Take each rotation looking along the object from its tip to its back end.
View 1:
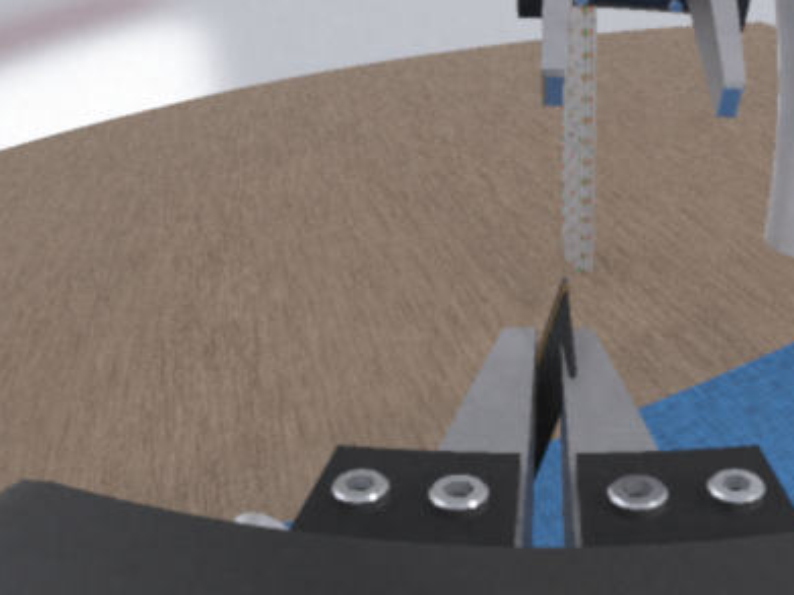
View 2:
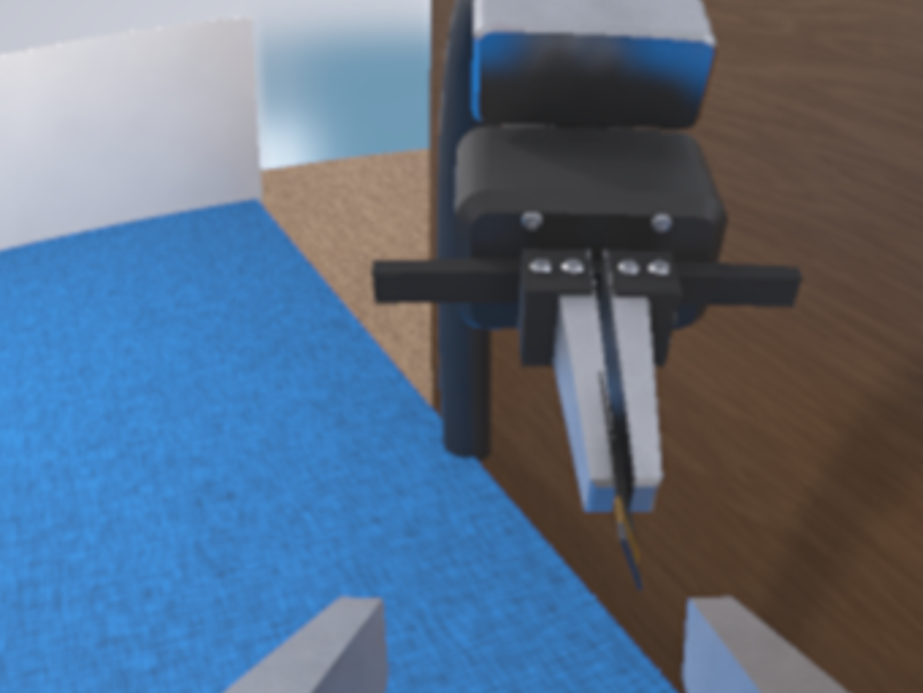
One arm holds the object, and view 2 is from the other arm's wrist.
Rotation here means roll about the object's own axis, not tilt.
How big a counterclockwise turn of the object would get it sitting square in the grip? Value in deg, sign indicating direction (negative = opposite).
-18

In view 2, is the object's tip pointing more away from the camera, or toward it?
toward
